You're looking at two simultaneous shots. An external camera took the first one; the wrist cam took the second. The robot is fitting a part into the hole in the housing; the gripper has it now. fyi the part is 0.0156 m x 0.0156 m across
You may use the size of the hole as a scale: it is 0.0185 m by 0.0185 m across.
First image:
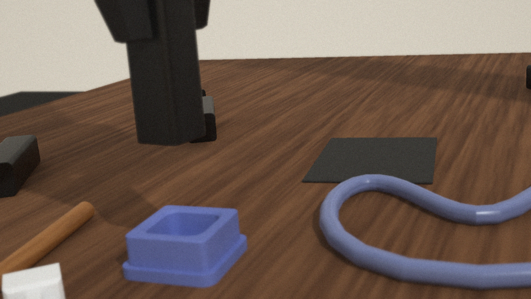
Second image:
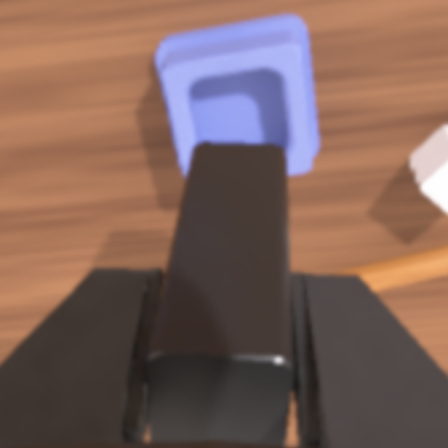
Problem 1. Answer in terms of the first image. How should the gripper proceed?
Twist the part 11 deg counterclockwise, as seen from its back end. Then push it straight in.
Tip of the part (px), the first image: [172, 139]
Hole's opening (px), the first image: [183, 221]
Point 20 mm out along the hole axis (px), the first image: [175, 159]
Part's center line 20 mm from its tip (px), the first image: [164, 71]
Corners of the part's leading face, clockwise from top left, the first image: [134, 143], [168, 132], [209, 134], [176, 146]
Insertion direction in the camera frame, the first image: [0.08, 0.96, 0.26]
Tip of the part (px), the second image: [237, 184]
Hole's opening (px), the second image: [239, 121]
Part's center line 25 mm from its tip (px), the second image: [230, 269]
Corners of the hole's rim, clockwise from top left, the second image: [183, 84], [280, 67], [292, 157], [202, 171]
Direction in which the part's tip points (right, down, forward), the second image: [0.08, -0.60, 0.80]
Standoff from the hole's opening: 26.1 mm
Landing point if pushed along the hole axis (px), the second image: [239, 123]
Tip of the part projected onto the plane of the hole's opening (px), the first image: [182, 221]
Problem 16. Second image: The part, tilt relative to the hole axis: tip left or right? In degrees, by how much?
Right, 2 deg
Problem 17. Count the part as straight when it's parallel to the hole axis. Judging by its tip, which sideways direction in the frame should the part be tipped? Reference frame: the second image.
Left
